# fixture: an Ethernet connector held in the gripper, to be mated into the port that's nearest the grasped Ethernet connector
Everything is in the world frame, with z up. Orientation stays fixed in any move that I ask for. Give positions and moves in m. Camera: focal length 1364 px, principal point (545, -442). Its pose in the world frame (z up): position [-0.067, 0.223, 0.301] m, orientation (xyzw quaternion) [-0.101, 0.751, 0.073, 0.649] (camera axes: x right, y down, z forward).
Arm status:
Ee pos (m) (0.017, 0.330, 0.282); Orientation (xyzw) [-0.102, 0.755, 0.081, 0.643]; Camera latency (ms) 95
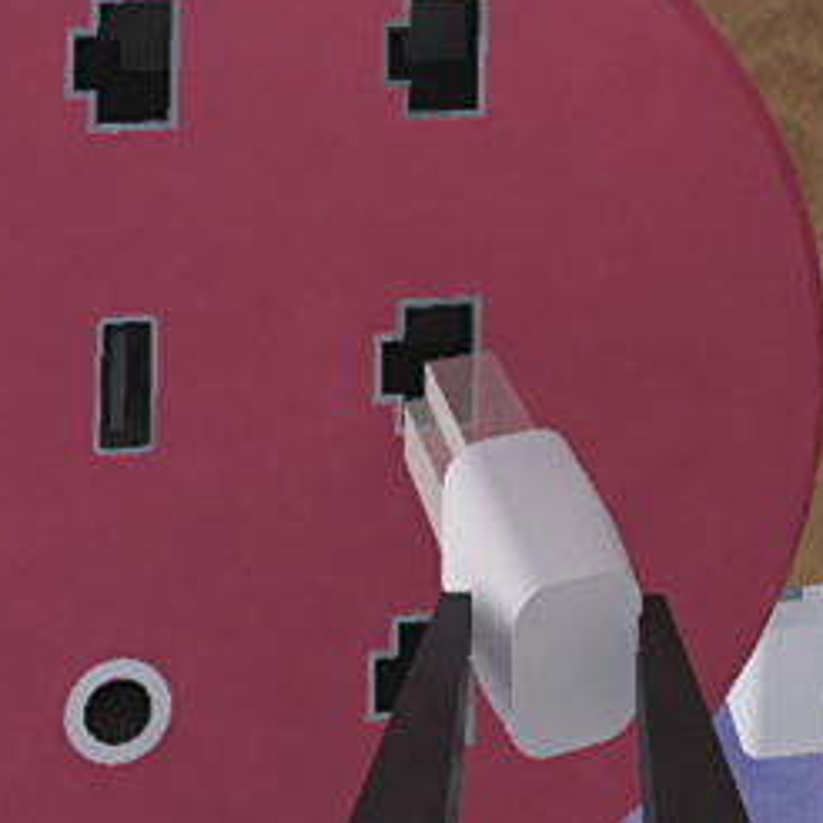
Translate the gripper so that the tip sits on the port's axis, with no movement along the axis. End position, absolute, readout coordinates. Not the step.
(0.017, 0.328, 0.284)
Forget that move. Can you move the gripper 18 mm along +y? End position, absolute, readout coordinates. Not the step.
(0.017, 0.348, 0.282)
